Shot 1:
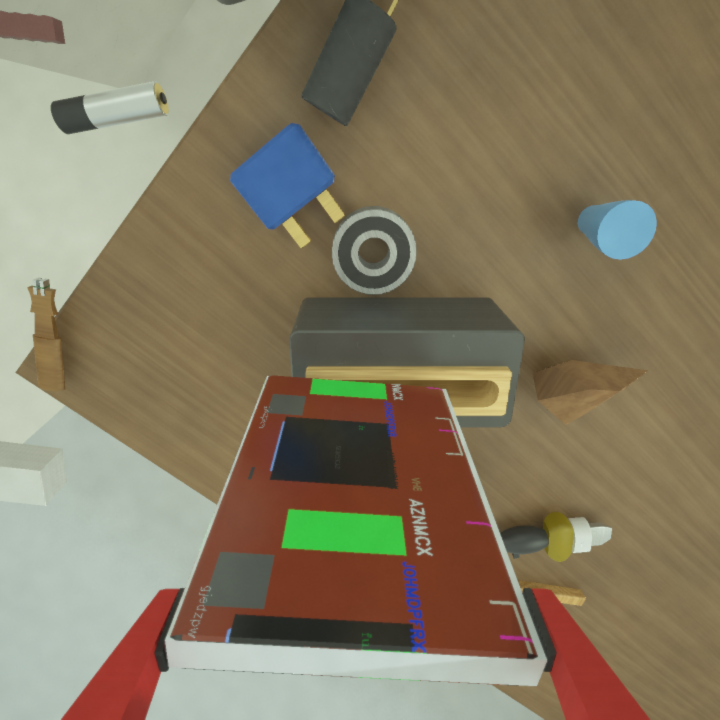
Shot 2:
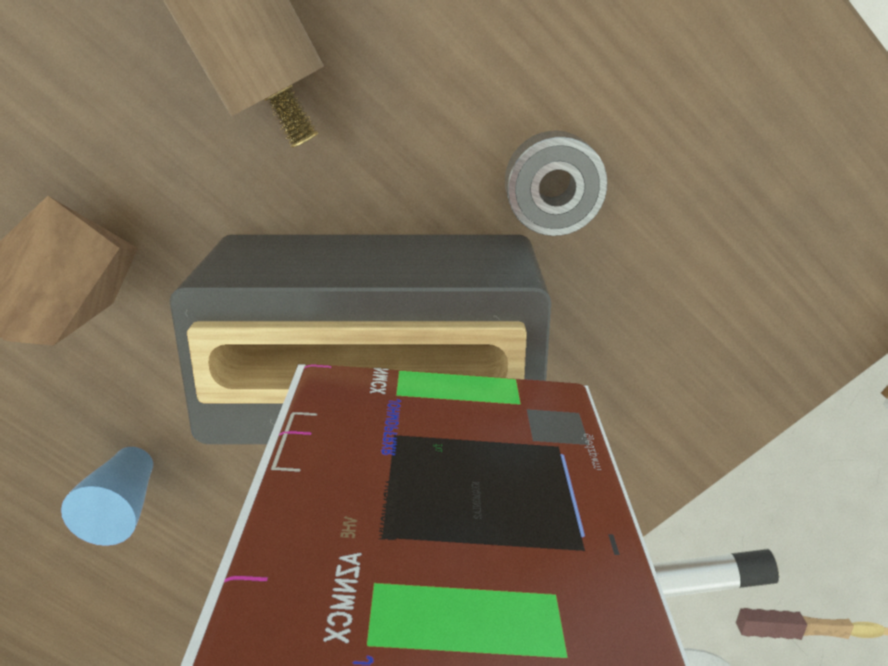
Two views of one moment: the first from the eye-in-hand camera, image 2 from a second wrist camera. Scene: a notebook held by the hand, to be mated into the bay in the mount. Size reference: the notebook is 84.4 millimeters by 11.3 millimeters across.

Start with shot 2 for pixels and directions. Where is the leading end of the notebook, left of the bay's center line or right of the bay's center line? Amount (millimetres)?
Right, 25.7 mm
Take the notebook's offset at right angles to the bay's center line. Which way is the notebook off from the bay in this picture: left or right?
right
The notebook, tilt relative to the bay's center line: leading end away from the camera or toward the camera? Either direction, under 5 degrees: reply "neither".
neither
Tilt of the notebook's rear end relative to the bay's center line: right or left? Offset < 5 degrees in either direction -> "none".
none
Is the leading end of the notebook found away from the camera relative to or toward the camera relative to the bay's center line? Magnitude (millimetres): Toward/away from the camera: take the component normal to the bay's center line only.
Away, 1.4 mm
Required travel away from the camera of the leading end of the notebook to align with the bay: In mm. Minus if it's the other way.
-1.4
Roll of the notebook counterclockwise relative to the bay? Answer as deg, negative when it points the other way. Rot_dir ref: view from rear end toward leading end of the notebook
-5
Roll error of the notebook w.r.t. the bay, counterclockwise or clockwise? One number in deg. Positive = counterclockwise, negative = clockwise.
-5
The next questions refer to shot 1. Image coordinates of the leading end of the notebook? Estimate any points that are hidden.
(355, 391)
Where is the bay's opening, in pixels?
(407, 393)
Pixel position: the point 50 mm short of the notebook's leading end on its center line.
(355, 456)
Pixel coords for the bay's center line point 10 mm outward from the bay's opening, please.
(409, 404)
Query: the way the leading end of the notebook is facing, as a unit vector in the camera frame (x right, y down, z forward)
[0.00, -0.42, 0.91]
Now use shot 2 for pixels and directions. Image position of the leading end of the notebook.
(444, 389)
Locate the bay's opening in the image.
(358, 367)
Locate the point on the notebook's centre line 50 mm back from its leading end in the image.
(444, 495)
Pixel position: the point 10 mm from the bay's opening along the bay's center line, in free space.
(354, 383)
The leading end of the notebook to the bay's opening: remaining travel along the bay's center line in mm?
5.6 mm
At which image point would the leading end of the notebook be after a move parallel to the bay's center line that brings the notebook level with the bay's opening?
(444, 380)
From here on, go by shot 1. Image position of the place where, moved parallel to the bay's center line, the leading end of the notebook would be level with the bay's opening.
(355, 385)
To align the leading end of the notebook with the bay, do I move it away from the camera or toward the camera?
Away
